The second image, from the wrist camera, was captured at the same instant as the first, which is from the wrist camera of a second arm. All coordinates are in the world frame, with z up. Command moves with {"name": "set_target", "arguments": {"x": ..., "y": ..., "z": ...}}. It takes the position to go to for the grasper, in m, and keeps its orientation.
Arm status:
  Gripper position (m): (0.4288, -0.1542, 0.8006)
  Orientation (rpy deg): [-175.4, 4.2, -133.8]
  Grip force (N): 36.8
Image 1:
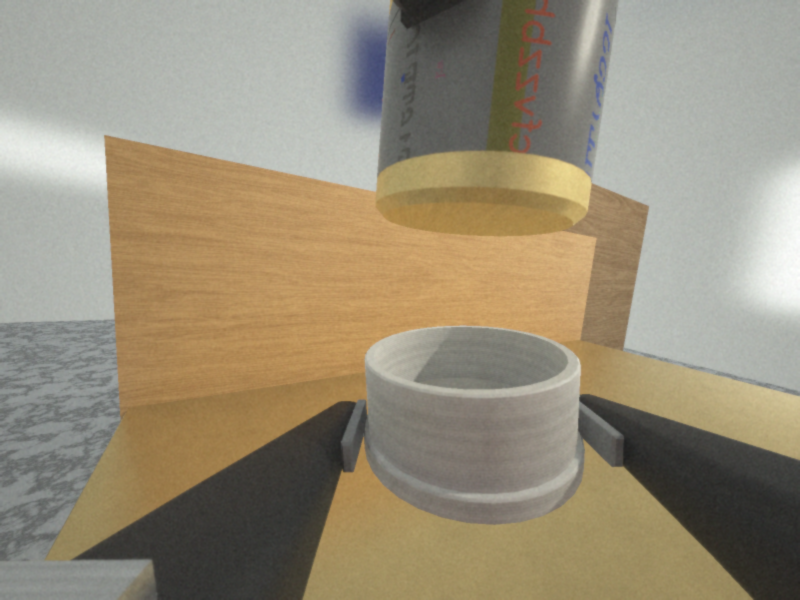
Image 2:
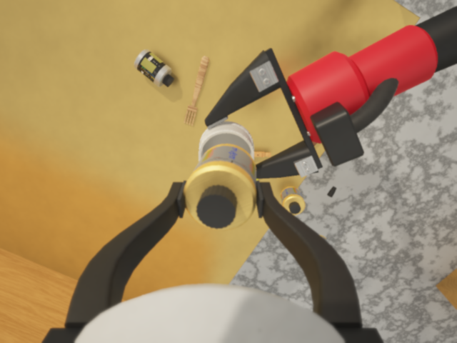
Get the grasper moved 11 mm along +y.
{"name": "set_target", "arguments": {"x": 0.4288, "y": -0.1432, "z": 0.8006}}
